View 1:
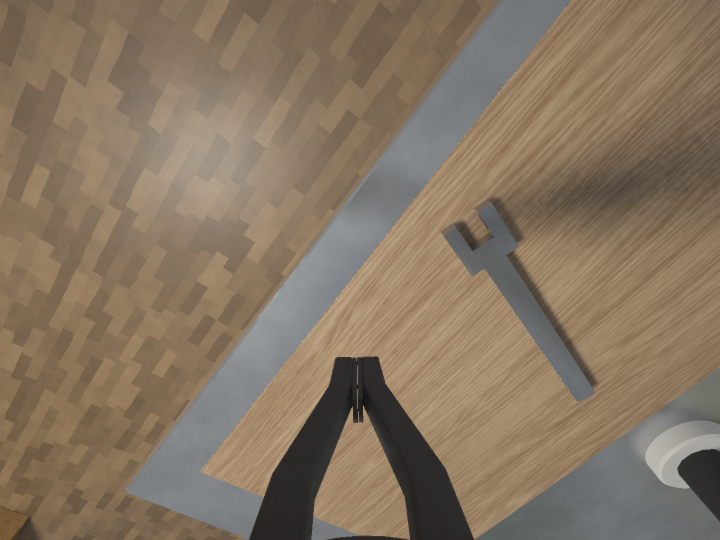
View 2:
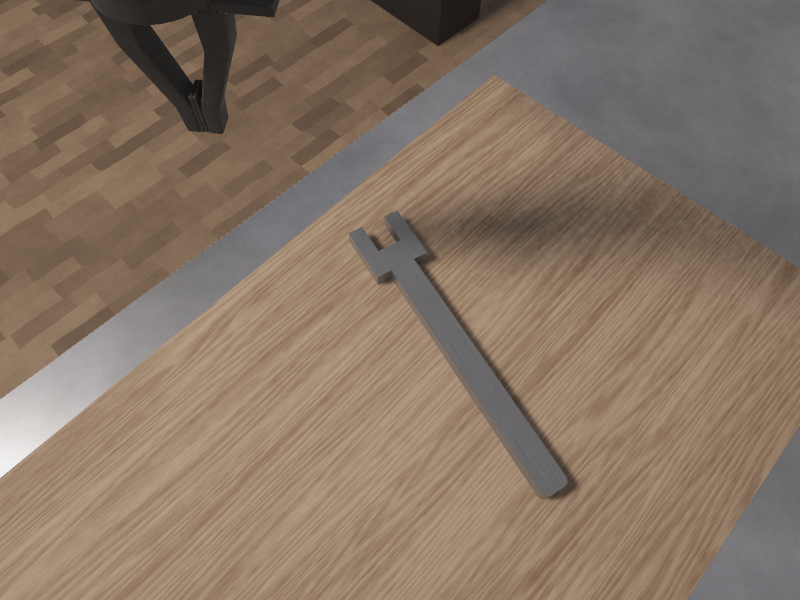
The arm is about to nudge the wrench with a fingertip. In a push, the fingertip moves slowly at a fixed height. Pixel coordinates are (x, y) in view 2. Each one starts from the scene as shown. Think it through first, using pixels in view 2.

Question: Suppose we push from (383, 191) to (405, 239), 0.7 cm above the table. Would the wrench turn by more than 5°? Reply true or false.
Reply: Center of mass: (446, 332)
The line of the push goes through the center of mass.
That leaves almost no lever to turn it.
Answer: false

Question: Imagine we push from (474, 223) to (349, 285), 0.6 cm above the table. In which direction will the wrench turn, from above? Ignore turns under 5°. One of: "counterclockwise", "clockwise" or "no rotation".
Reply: Center of mass: (446, 332)
Looking along the push, its line passes 7.0 cm right of the center of mass.
Pushing on the right turns it counterclockwise.
Answer: counterclockwise

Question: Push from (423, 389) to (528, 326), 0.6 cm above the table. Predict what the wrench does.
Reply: Center of mass: (446, 332)
Looking along the push, its line passes 2.7 cm right of the center of mass.
Pushing on the right turns it counterclockwise.
Answer: It slides, and turns counterclockwise by about 35° (seen from above).
